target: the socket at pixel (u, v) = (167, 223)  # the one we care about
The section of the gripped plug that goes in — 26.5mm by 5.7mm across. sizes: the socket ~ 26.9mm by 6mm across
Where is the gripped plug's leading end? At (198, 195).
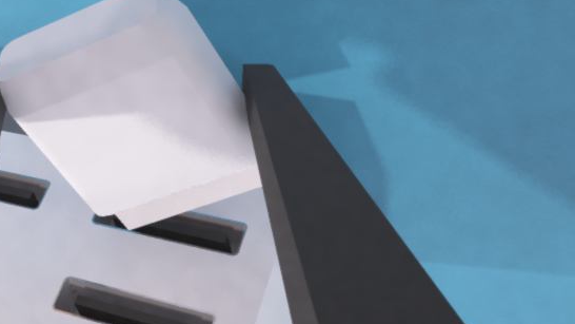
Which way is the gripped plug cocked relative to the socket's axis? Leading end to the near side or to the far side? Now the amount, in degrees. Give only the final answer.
12° to the near side
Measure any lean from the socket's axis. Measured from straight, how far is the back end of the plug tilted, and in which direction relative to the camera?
12°, away from the camera
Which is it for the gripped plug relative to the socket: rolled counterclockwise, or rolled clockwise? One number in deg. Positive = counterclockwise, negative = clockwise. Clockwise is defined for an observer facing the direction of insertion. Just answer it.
21
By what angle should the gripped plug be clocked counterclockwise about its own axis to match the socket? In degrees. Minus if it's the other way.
-21
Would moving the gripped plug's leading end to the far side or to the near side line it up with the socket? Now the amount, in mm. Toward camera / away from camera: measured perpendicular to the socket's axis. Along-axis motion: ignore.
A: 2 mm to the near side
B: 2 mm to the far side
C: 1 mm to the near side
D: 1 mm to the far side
B
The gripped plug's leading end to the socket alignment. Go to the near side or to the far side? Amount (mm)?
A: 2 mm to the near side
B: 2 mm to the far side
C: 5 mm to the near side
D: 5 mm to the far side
B
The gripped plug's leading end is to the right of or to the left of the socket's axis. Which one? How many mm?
6 mm right
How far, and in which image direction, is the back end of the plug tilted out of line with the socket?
16° to the left
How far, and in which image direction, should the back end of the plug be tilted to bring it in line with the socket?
16° to the right
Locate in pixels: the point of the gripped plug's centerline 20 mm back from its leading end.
(138, 117)
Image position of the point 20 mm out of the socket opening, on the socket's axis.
(145, 154)
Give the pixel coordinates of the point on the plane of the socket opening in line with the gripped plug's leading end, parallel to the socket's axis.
(205, 222)
